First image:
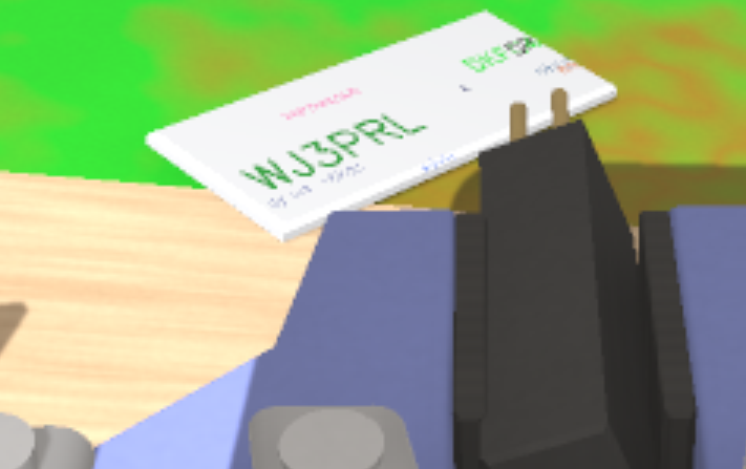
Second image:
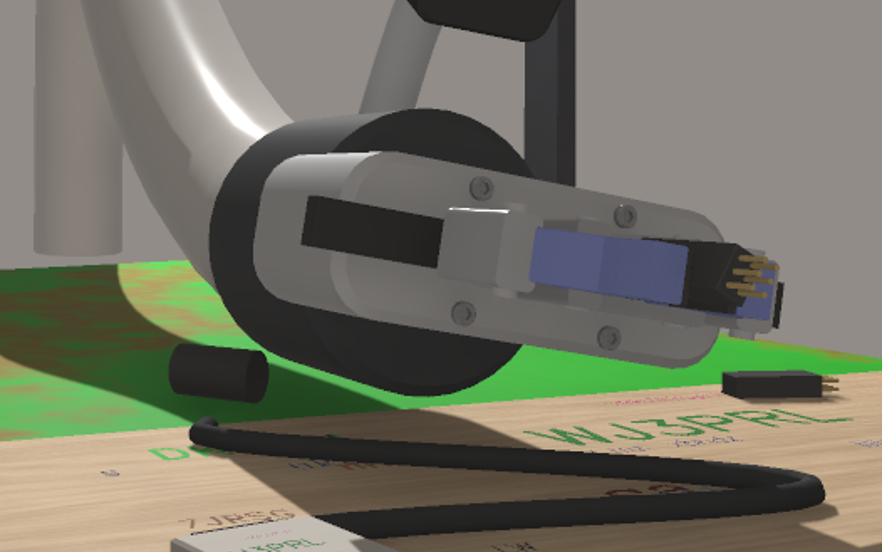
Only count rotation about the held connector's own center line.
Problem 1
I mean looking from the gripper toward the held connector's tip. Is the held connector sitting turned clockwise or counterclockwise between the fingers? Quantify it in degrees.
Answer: Counterclockwise, 21°

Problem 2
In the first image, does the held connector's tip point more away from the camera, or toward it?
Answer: Away

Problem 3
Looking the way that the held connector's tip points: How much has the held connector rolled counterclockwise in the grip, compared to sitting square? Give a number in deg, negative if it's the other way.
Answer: 21
